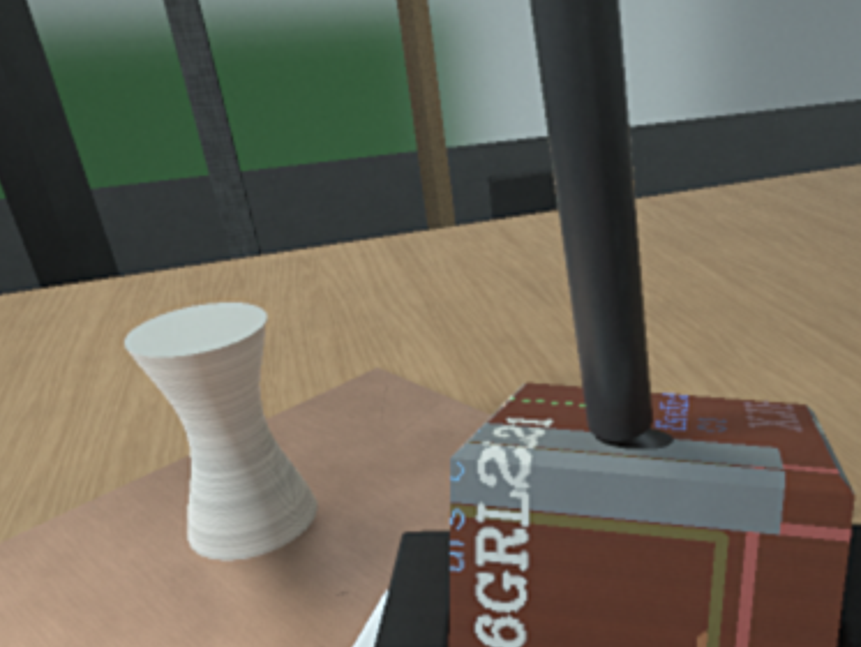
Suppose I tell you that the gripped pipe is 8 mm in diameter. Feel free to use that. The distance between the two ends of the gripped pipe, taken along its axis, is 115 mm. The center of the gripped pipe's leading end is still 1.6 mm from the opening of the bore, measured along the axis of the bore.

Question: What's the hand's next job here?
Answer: Swing the gripped pipe's back end 7 deg to the right and 20 deg away from the viewer, pivoting on its leading end. Shift the gripped pipe 1.8 mm to the right and 1.2 mm toward the viewer. Then push it straight in.
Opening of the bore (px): x=634, y=437
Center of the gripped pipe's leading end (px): x=620, y=420
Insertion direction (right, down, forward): [-0.05, 0.97, 0.22]
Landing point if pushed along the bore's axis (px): x=619, y=433
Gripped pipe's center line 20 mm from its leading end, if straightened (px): x=629, y=252
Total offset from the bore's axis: 2.1 mm
